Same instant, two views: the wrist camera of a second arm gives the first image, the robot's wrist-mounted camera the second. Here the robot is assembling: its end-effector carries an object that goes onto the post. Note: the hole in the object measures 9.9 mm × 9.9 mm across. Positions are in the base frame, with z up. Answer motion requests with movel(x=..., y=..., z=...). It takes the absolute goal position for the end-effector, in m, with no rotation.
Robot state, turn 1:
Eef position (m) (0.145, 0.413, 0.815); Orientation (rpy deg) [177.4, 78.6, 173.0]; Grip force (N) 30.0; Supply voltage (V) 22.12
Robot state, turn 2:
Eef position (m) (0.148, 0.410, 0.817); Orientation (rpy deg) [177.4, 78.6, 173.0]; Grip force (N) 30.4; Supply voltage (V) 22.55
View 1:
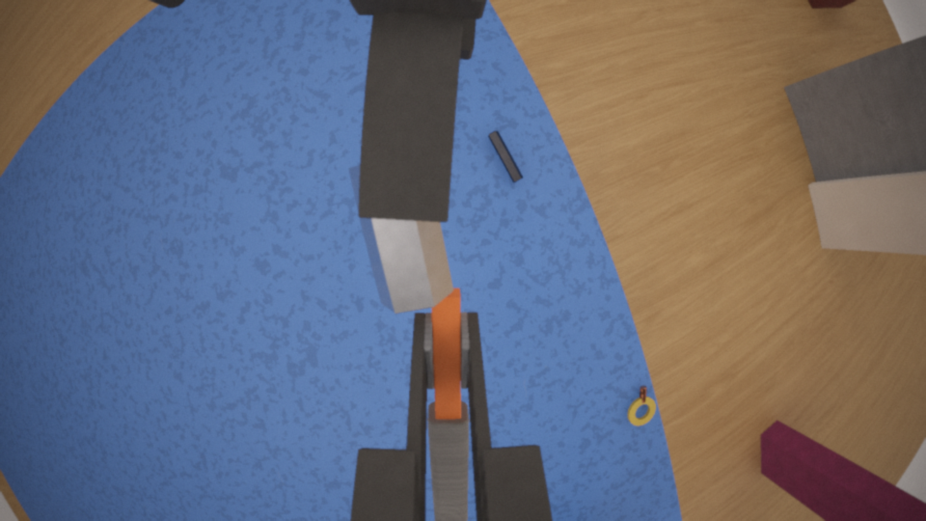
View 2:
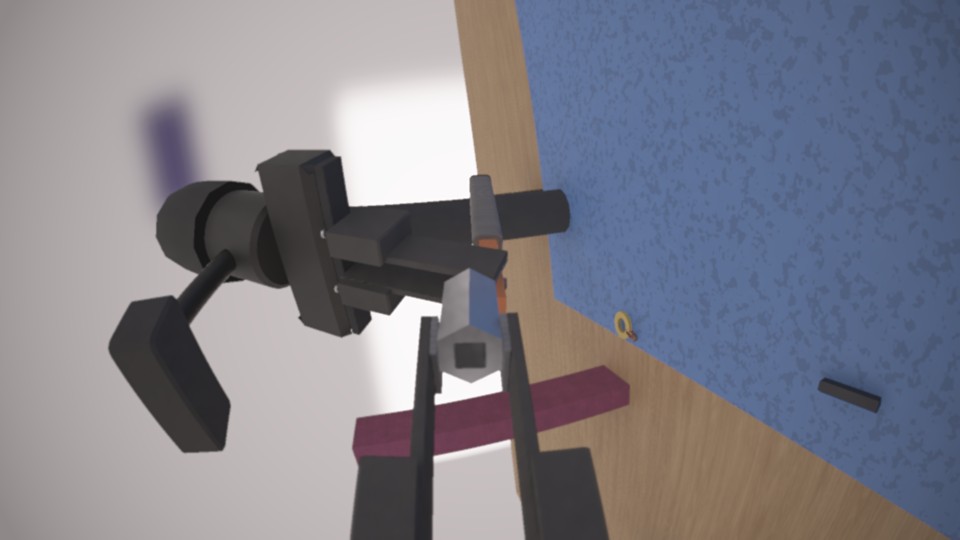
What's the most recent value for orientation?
[177.4, 78.6, 173.0]
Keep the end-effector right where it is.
movel(x=0.148, y=0.410, z=0.817)
